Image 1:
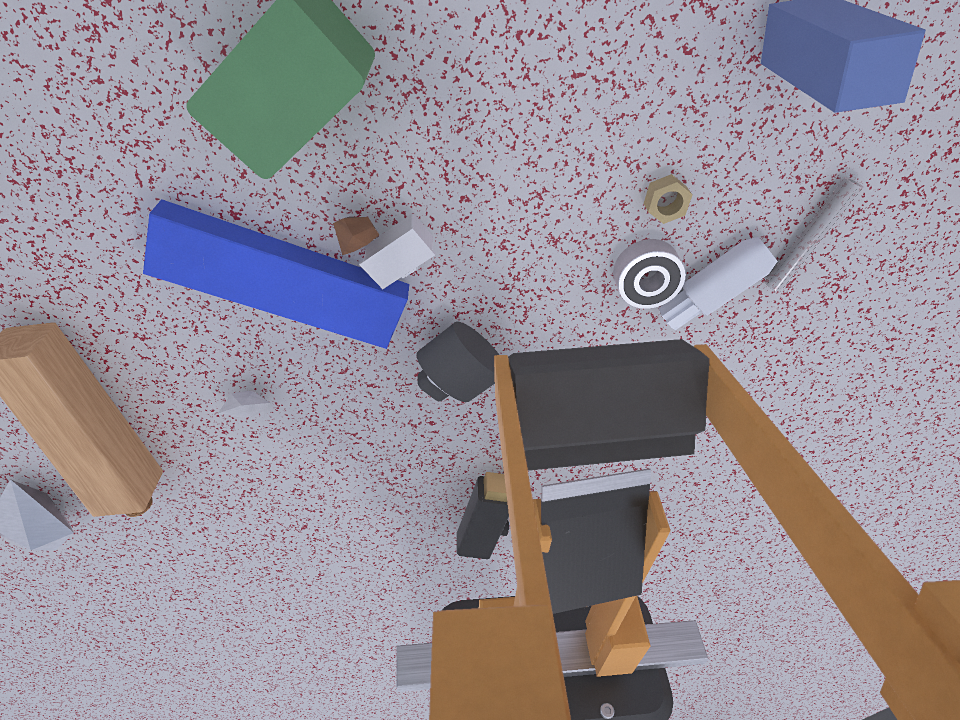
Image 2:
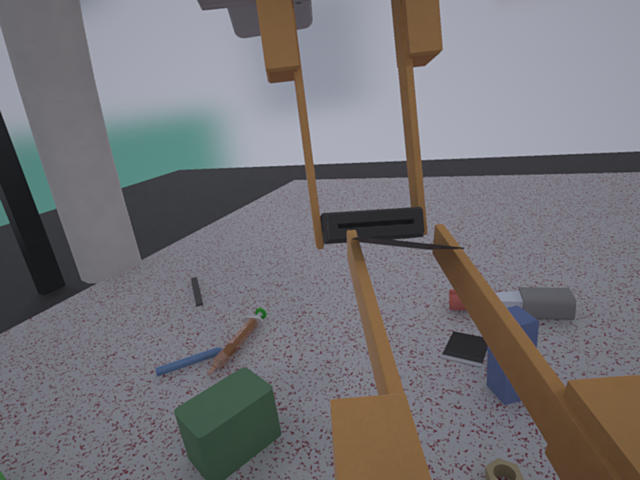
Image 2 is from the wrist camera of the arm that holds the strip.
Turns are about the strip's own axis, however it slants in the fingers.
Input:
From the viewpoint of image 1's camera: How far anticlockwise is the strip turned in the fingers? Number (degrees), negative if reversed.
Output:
10
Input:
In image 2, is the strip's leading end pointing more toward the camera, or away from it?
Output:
Away
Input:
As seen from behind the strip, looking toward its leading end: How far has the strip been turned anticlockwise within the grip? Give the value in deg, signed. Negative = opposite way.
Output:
-10
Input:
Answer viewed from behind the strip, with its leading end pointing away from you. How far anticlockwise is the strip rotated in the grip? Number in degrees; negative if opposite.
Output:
-10
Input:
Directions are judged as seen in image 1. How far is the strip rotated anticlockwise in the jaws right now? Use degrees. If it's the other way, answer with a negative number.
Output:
10
